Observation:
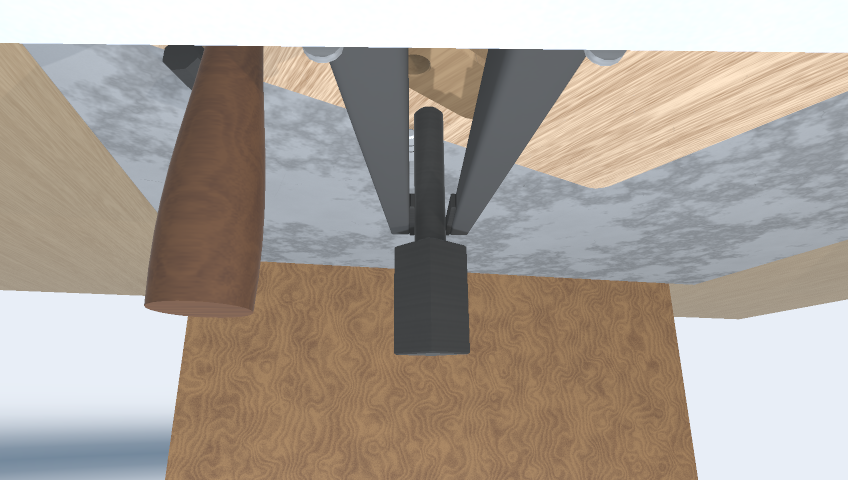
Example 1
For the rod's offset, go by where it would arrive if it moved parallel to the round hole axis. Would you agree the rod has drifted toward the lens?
No
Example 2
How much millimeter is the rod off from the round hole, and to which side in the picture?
5.1 mm to the right
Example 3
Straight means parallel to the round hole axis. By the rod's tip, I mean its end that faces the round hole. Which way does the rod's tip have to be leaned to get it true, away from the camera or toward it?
Away
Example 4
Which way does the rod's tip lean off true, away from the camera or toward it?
Toward
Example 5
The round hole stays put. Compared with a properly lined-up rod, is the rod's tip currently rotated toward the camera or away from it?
The tip is rotated 2° toward the camera.
